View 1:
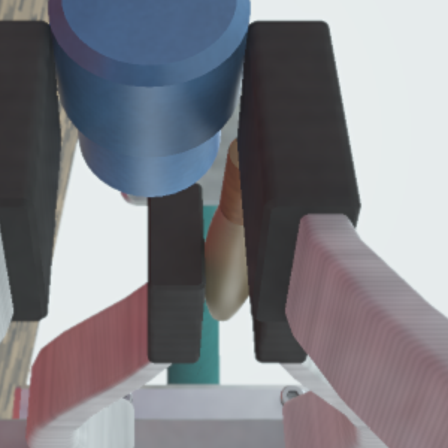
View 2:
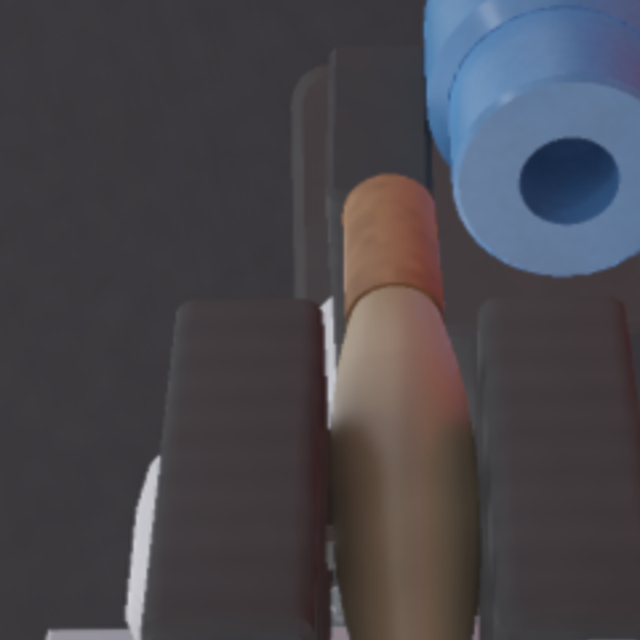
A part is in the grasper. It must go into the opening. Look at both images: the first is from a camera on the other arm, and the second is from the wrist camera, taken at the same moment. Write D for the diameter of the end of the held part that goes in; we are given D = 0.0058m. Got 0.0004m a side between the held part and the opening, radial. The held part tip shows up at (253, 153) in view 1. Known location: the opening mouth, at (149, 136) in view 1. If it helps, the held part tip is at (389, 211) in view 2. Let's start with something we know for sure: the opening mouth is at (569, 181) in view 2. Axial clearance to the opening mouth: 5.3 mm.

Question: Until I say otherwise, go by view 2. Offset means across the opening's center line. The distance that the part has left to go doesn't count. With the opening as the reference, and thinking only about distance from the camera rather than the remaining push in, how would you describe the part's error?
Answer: Closer to the camera than the target

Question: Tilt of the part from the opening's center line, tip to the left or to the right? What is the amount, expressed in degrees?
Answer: 1.4 deg left

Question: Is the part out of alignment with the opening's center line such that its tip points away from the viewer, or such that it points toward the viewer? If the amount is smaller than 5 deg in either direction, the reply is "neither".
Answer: neither

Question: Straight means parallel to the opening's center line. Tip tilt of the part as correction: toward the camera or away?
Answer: As correction, the tip should be tilted 2.0° away from the camera.
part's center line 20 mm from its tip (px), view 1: (236, 237)
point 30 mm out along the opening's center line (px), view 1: (149, 256)
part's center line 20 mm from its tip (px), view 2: (400, 415)
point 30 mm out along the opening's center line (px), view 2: (611, 473)
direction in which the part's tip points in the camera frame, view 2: [-0.04, -0.67, 0.74]
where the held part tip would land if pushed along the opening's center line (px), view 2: (389, 168)
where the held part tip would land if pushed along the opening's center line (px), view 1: (257, 128)
